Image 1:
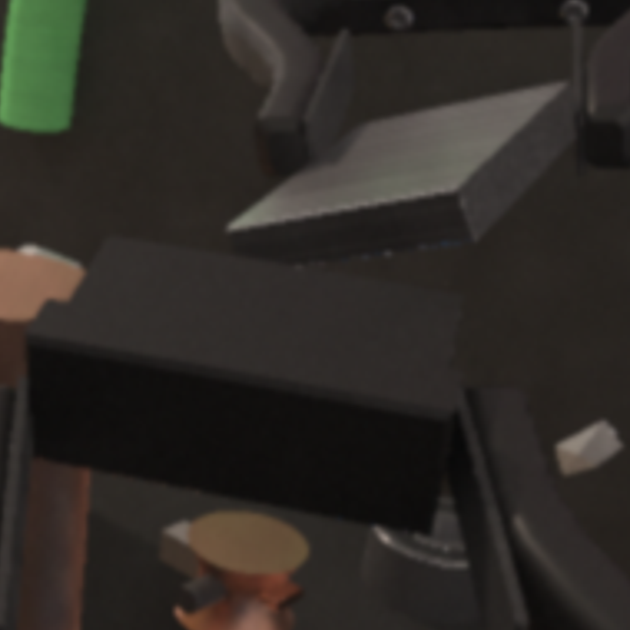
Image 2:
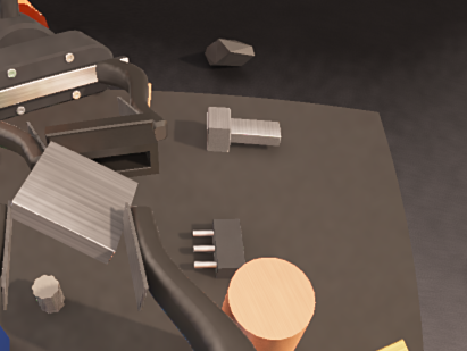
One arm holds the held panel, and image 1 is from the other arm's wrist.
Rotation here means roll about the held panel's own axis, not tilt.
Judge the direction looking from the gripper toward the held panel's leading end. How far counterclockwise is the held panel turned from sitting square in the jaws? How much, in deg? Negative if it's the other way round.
-16.2

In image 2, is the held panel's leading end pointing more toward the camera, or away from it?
Away

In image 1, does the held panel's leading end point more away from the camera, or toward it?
Toward
